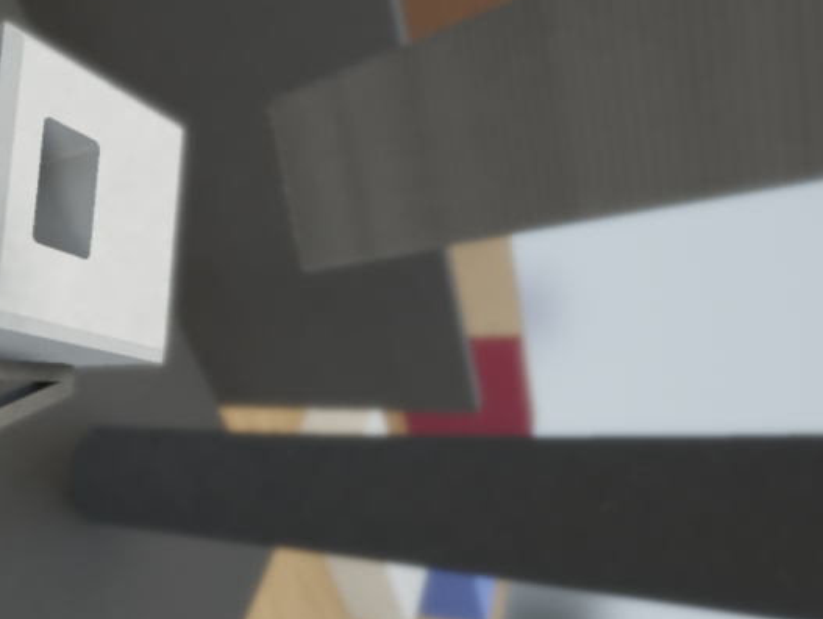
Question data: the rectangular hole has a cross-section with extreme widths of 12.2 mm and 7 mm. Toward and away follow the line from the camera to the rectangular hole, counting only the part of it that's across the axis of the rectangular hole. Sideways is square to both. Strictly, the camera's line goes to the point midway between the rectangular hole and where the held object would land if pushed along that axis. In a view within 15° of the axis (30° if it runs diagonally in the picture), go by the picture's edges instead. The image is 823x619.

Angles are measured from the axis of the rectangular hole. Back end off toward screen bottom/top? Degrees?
Toward screen top, 4°
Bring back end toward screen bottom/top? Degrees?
Toward screen bottom, 4°
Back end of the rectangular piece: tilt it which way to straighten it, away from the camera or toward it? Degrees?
Away from the camera, 8°
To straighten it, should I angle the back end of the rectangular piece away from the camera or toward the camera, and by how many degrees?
Away from the camera, 8 degrees
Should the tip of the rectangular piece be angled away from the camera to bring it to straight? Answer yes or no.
no
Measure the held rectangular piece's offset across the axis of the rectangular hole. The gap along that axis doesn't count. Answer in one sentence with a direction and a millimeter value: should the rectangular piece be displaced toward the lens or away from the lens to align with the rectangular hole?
It should be displaced 2 mm away from the lens.
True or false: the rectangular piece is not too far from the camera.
True
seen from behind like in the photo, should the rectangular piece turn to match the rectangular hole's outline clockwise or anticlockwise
clockwise
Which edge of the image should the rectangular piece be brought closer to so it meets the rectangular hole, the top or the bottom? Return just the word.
top
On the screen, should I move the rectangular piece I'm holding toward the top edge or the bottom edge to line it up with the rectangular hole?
top
